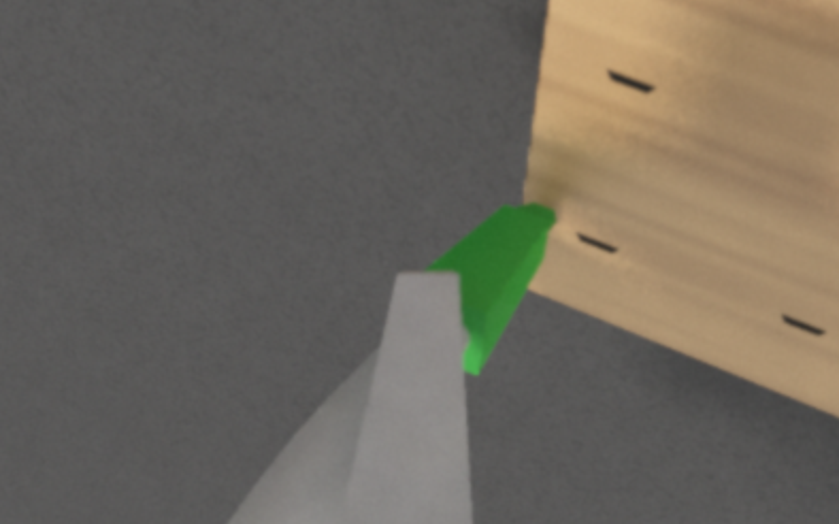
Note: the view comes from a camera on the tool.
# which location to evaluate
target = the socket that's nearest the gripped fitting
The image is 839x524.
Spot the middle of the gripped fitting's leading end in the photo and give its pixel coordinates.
(544,207)

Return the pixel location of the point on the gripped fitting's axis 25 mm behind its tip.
(448,323)

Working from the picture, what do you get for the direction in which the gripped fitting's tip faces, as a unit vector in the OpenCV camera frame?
[0.41, -0.50, 0.76]

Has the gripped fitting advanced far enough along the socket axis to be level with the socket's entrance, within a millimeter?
yes

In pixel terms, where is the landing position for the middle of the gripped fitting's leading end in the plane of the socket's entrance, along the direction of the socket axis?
(545,206)

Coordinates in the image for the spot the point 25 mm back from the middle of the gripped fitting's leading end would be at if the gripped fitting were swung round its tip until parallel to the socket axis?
(453,356)

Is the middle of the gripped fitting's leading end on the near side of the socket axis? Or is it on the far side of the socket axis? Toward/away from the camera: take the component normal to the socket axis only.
near side

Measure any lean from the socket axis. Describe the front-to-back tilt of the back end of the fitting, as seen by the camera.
Leaning toward the camera

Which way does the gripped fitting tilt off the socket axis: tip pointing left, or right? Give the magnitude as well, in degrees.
5° right
